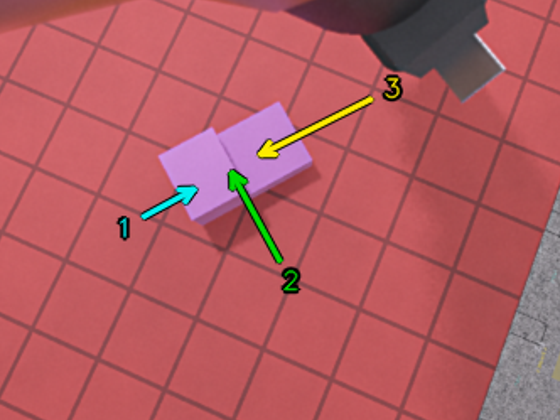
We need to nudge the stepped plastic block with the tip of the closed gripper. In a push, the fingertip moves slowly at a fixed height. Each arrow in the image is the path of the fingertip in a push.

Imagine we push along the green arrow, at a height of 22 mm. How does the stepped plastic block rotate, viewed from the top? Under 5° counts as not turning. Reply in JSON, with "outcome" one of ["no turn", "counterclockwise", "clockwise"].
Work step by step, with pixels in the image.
The push goes from (279, 260) to (232, 173).
In the image, it goes mostly up.
The center of mass is at (229, 167).
The push's line passes through the center of mass.
Pushing up, through the center of mass, slides it with almost no turn.
Answer: {"outcome": "no turn"}
